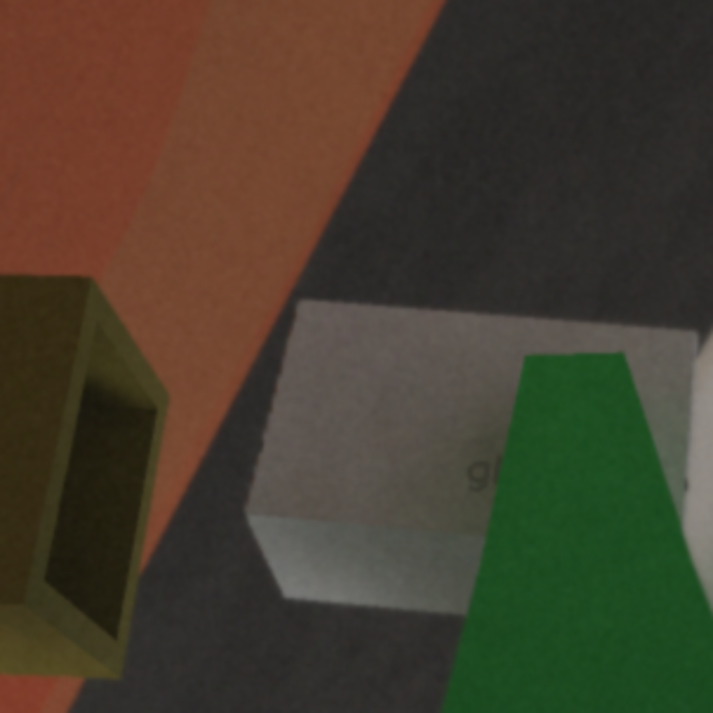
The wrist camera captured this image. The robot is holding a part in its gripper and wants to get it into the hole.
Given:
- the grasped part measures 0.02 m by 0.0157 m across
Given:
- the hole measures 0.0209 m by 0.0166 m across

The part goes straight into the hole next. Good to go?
No. Swing the part's back end 3 degrees toward the top of the picture and 2 degrees away from the viewer, pivoting on its tip. Turn it 7 degrees anticlockwise, as seen from its back end. Shift the part 3.3 mm toward the bottom of the picture and 6.4 mm toward the viewer. Then push it straight in.
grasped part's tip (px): [289, 450]
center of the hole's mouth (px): [107, 485]
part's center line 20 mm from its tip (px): [525, 471]
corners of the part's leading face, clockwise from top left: [297, 299], [328, 398], [281, 597], [242, 513]
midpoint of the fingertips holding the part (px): [574, 443]
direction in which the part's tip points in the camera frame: [-0.99, -0.08, 0.08]
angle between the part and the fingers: 82 degrees
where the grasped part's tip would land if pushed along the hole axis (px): [136, 445]
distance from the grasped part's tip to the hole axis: 7.2 mm
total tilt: 4 degrees
